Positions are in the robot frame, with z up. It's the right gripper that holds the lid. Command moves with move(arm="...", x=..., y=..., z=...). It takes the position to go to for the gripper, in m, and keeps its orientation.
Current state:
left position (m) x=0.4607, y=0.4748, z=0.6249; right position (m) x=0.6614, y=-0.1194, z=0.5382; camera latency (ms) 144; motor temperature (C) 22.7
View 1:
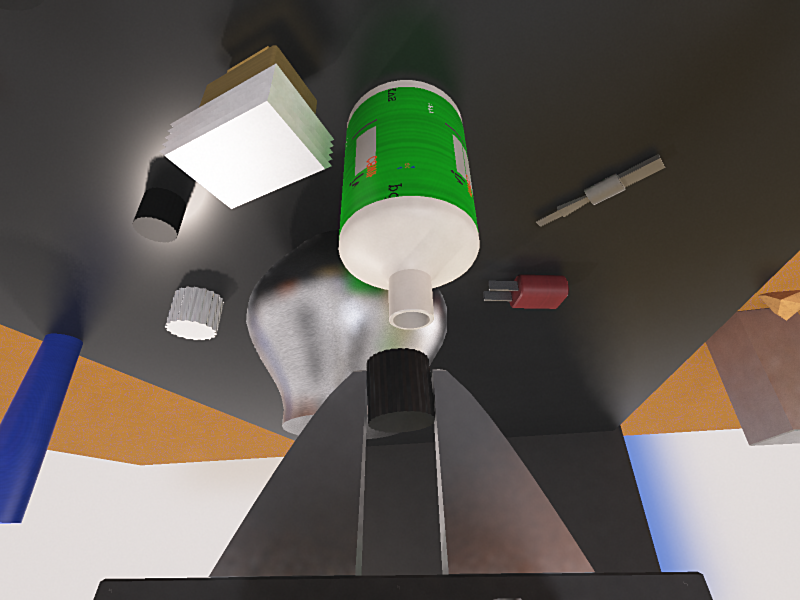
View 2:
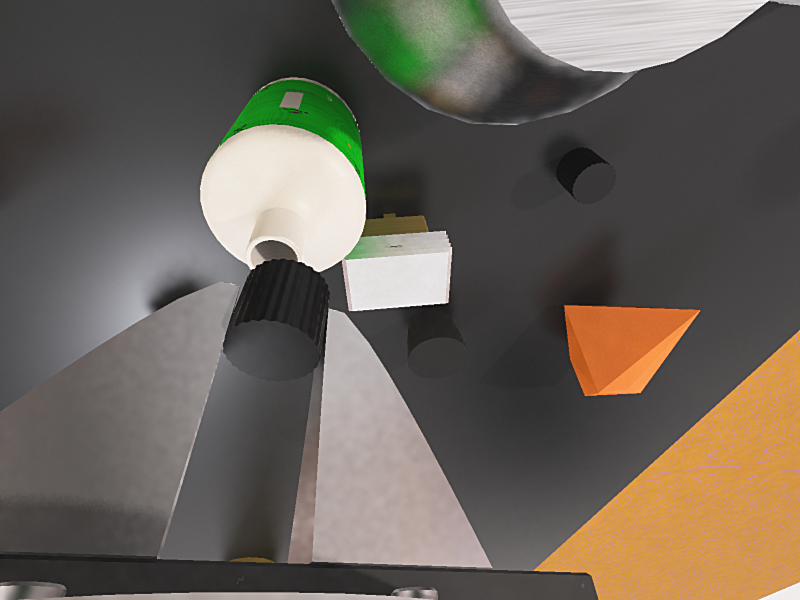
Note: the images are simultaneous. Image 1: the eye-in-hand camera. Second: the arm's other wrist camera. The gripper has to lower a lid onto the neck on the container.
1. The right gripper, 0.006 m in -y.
move(arm="right", x=0.6614, y=-0.1254, z=0.5382)
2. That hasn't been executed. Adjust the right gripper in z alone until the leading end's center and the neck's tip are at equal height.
move(arm="right", x=0.6614, y=-0.1194, z=0.5257)
